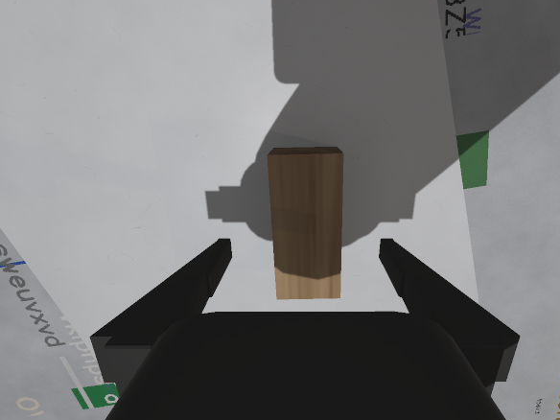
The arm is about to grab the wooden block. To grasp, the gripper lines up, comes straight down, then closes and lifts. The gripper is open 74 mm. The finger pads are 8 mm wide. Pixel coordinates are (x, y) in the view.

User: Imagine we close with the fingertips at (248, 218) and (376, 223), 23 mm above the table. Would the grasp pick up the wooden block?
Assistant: Yes.
